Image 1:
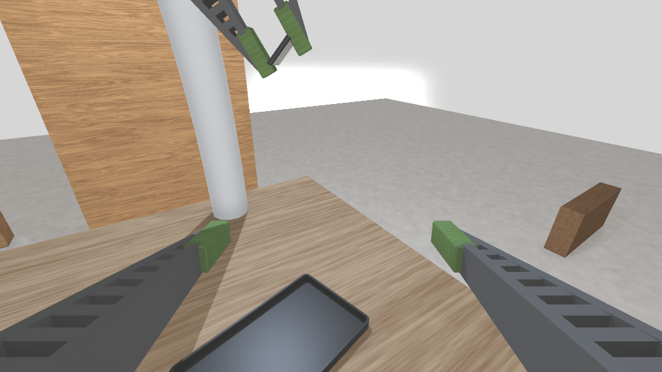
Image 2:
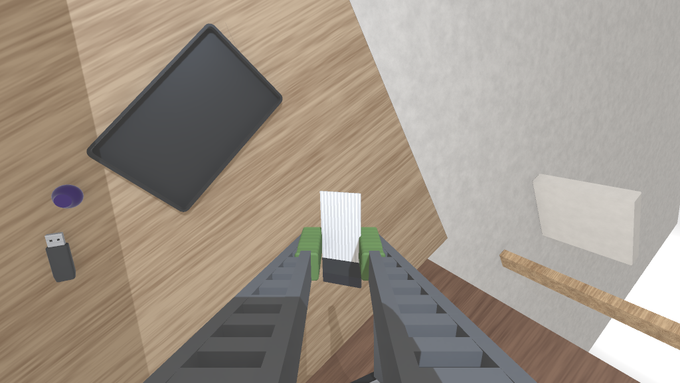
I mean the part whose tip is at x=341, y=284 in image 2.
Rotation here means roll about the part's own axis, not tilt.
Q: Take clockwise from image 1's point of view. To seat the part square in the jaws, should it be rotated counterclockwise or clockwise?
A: clockwise
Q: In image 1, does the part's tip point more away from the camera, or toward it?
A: toward
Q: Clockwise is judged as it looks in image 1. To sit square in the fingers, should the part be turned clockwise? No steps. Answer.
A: yes
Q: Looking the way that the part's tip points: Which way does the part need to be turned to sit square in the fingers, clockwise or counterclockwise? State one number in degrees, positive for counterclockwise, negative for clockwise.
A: +21
